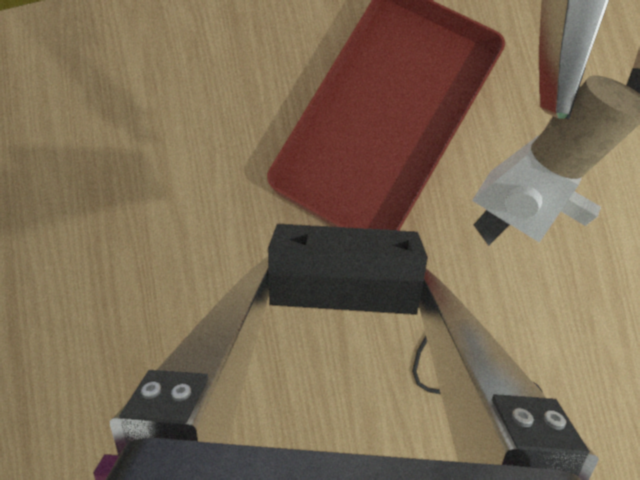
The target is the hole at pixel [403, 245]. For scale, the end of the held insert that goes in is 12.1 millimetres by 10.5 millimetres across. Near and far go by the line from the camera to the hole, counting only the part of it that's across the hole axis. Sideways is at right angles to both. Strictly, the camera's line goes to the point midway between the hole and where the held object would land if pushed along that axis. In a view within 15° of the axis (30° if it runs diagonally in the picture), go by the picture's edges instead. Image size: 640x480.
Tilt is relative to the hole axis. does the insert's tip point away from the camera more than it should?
yes

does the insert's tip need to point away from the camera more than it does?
no

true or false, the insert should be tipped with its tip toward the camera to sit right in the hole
true

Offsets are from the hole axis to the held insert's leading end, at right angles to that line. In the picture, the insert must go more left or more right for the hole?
More left

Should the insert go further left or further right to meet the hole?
left

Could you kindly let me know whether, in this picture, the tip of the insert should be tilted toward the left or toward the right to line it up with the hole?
The tip should be tilted toward the right.

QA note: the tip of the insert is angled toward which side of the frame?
Left

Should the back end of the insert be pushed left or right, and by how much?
Left, 18°

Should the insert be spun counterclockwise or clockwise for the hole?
Counterclockwise

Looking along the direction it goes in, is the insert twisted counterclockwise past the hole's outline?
No.
